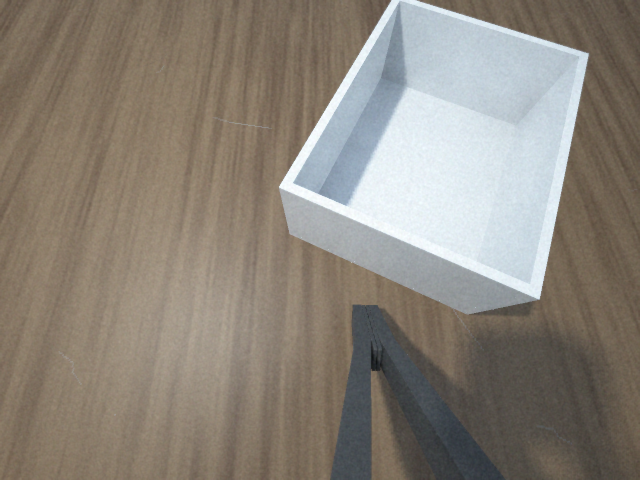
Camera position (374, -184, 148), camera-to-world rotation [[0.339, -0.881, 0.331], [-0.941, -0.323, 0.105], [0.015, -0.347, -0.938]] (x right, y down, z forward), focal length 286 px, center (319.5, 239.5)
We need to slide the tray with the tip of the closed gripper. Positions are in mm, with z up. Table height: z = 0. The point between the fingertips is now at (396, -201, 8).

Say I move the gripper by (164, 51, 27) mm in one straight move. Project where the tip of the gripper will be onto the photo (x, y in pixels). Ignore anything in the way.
(368, 14)

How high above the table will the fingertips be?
36 mm

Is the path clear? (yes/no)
no

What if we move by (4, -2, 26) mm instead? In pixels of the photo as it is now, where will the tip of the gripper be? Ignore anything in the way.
(383, 298)
